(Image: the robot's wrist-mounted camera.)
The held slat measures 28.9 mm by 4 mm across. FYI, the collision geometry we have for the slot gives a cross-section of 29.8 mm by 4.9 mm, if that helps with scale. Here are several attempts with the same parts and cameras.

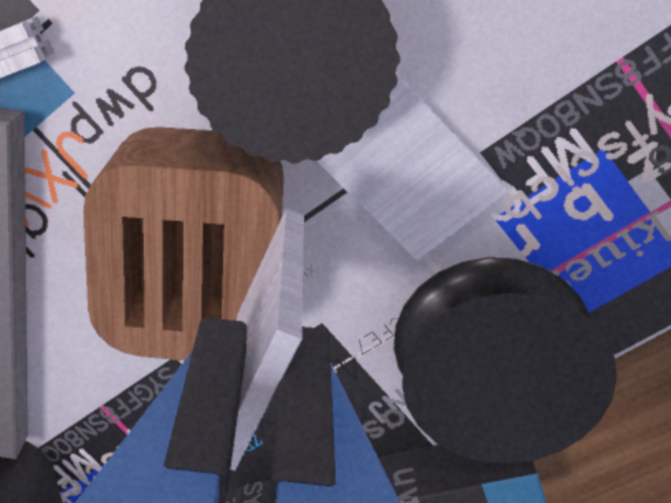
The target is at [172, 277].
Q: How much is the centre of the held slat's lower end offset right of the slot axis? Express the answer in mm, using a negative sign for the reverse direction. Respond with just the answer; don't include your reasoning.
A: 20.7
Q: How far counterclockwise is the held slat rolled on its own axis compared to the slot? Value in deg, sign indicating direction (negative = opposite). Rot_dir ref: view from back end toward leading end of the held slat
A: -19
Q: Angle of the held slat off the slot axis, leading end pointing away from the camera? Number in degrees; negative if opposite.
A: 0
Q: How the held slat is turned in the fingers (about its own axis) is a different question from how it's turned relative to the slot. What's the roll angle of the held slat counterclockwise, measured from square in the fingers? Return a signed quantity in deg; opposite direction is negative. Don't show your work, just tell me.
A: -19
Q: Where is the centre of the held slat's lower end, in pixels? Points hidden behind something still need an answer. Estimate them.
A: [269, 265]
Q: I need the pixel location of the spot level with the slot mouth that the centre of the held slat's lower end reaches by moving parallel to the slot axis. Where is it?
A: [271, 249]

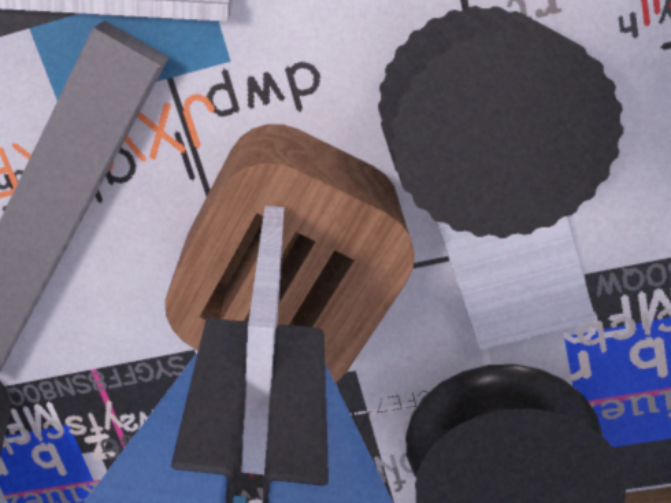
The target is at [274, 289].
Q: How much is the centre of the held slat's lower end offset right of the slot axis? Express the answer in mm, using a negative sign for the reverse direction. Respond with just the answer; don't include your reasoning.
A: -1.2
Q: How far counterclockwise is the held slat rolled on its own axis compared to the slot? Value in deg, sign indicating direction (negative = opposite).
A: 24
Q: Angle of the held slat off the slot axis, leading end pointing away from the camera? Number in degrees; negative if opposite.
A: -1
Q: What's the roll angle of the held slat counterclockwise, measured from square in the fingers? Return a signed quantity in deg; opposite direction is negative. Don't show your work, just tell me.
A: 0
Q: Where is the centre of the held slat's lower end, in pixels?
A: [271, 265]
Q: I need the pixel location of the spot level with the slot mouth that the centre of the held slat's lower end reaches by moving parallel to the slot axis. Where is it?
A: [271, 264]

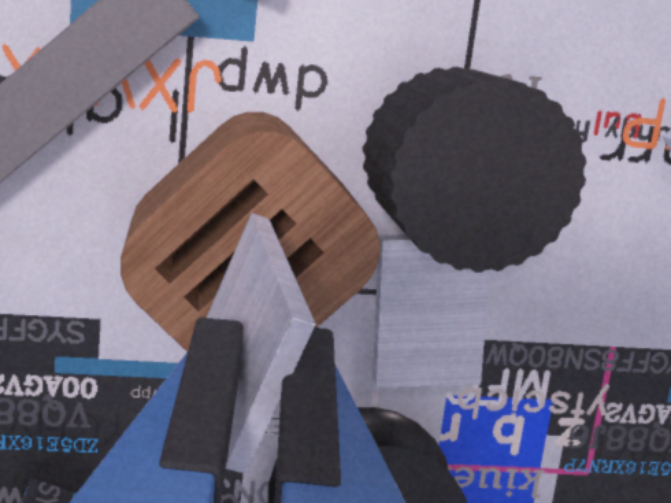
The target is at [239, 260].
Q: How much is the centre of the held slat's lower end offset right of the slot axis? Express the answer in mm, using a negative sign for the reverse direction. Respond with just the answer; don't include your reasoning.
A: -1.6
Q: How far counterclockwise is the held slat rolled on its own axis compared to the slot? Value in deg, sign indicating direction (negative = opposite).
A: 26
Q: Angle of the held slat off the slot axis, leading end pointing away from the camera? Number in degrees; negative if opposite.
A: -5
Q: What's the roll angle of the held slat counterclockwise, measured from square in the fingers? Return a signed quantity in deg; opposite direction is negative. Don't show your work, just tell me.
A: -20
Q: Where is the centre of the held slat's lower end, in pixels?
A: [234, 273]
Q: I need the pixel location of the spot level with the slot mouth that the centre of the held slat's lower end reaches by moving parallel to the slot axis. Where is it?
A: [234, 268]

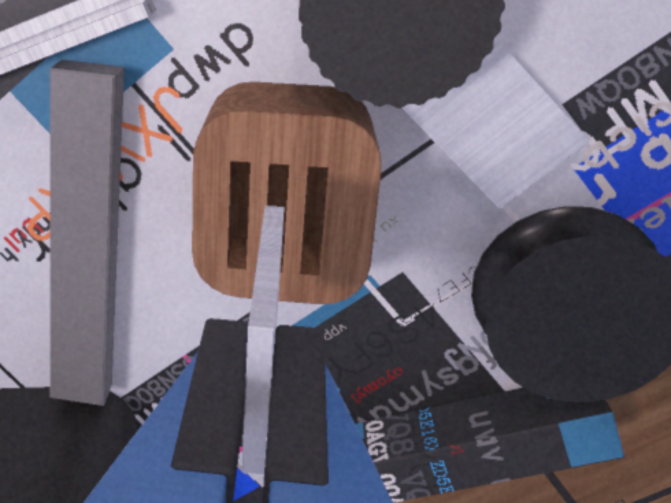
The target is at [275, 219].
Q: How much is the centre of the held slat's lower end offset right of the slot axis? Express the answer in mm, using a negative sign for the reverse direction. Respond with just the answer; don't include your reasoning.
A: 0.0
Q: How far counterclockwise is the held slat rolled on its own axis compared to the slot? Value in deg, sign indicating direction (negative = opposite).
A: 0
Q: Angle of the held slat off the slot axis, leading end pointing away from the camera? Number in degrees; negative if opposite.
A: 0
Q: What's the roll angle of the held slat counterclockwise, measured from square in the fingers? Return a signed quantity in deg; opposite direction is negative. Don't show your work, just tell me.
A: 0
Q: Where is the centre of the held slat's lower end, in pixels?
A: [271, 265]
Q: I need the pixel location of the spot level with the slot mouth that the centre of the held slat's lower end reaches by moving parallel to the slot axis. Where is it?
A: [275, 219]

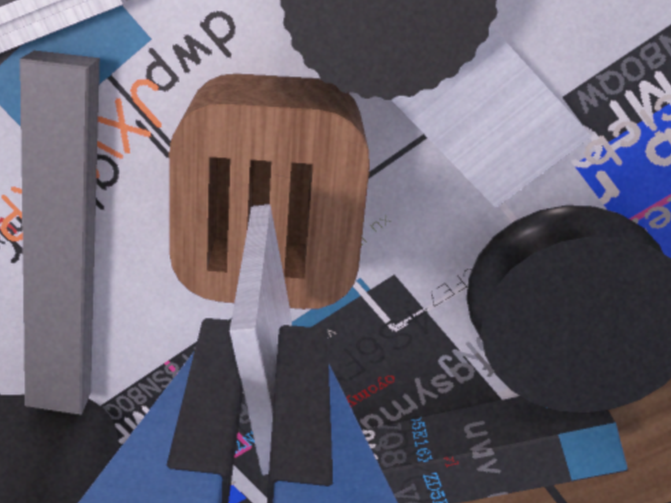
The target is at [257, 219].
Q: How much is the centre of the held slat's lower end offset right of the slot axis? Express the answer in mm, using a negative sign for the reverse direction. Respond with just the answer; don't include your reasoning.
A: 4.5
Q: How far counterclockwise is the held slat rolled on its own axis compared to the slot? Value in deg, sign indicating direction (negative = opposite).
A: 12
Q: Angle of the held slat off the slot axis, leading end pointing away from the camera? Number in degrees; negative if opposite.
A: -1
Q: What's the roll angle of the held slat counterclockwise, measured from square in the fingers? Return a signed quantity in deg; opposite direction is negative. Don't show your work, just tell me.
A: 12
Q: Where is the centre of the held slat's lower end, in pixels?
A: [272, 264]
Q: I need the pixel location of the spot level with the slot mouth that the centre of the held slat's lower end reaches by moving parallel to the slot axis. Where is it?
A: [275, 236]

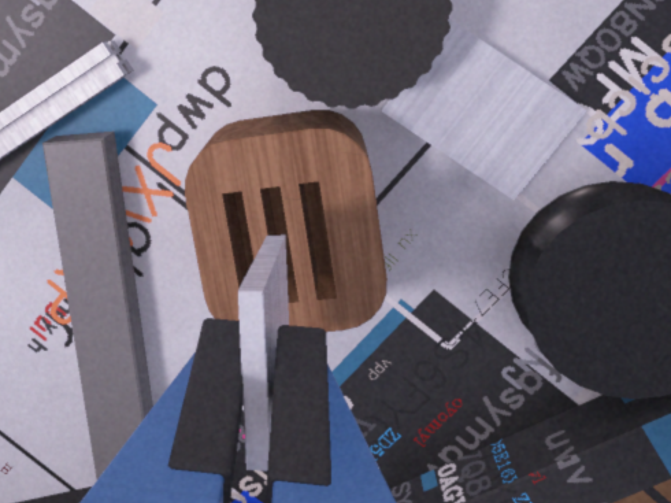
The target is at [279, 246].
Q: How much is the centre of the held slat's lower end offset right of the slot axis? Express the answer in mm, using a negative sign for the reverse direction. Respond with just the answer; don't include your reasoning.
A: 1.9
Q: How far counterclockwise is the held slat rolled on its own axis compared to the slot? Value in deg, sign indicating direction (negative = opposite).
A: -6
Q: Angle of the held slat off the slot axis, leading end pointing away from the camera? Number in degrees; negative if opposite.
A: 8
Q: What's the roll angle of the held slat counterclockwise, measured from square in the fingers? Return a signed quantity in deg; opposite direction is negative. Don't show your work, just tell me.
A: 6
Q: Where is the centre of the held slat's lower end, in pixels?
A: [279, 300]
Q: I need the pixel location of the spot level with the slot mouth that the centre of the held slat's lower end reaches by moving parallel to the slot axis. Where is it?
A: [283, 268]

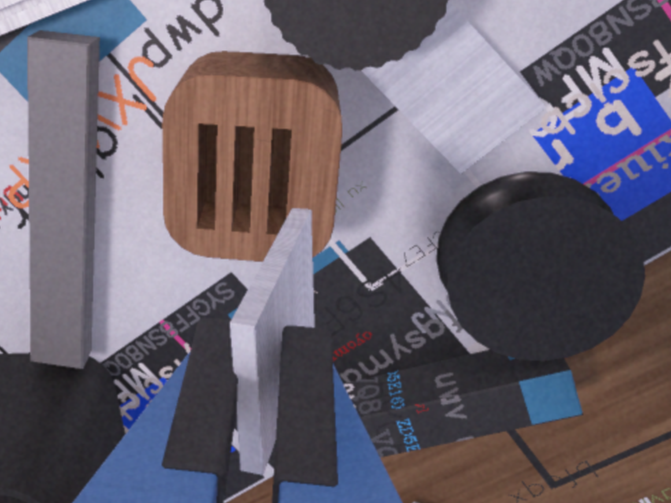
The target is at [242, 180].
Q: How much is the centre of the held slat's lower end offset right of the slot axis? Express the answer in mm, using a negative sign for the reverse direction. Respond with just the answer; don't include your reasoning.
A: 16.7
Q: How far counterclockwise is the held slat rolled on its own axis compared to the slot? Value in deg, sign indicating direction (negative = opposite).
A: 5
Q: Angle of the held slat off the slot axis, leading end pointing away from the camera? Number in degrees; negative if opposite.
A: -1
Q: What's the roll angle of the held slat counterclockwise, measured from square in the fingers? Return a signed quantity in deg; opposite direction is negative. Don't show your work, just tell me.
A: 5
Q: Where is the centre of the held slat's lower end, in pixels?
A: [303, 269]
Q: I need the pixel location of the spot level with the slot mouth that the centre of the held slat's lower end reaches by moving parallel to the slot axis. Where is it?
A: [304, 205]

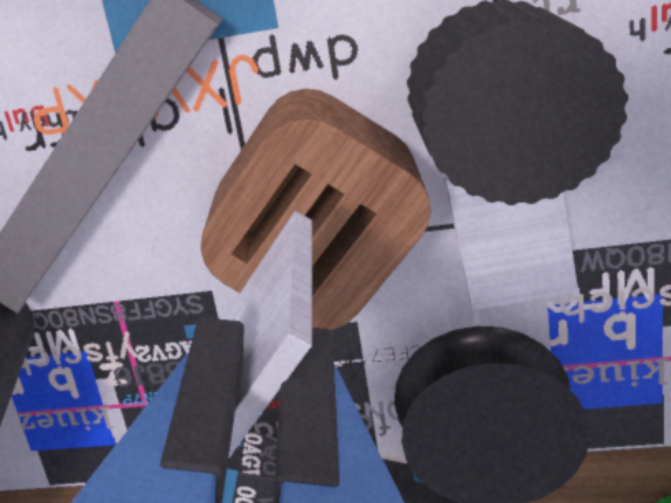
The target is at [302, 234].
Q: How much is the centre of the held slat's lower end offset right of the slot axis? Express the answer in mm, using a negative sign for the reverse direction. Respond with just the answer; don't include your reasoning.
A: -7.2
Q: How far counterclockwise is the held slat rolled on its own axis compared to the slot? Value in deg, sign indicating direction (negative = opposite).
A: 2
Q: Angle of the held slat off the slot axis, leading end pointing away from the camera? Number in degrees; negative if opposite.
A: 0
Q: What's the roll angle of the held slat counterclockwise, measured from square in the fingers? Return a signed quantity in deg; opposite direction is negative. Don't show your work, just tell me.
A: -27
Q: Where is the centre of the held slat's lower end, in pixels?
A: [268, 265]
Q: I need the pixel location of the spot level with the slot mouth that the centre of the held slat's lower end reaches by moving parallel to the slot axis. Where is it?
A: [273, 221]
